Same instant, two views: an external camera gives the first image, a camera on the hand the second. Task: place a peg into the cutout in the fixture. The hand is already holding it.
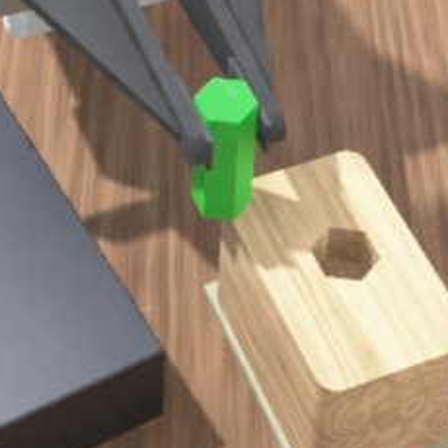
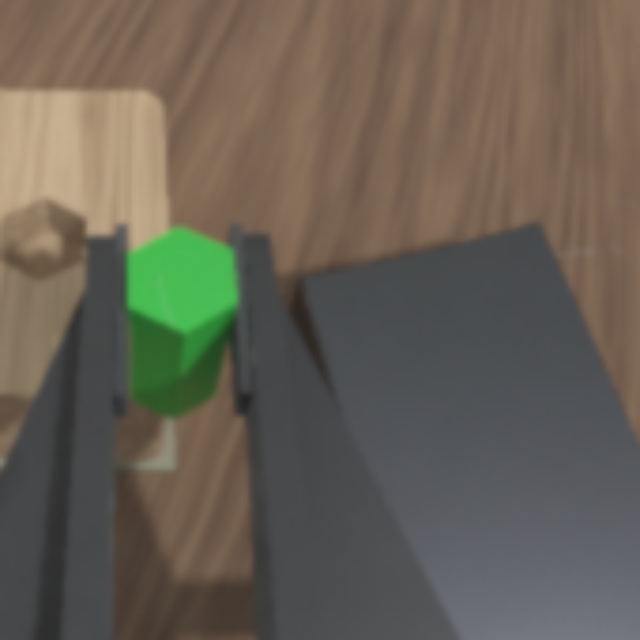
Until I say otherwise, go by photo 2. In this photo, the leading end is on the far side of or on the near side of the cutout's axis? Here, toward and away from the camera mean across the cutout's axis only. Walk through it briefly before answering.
Photo 2: leading end at (172, 377), cutout at (42, 238)
Photo 1: leading end at (221, 198), cutout at (345, 253)
Let g be the gap along the axis, d the offset away from photo 2's camera, and s the offset to the right in photo 2
s ≈ 18.3 mm
In photo 2 it looks -24.8 mm out along the axis: 0.5 g + 0.86 d - 0.11 s = -24.8
In photo 1 it looks 8.2 mm out along the axis: 0.61 g - 0.63 d - 0.49 s = 8.2
Solving: g = 0.5 mm, d = -26.8 mm
=> near side
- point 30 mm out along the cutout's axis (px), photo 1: (356, 170)
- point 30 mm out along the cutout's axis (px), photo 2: (23, 132)
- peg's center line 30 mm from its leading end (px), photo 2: (180, 294)
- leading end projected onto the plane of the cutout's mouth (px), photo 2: (172, 378)
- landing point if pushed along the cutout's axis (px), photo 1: (221, 199)
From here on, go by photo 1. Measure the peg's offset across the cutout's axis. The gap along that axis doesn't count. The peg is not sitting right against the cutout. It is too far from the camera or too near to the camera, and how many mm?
Too far from the camera, by 11.9 mm.
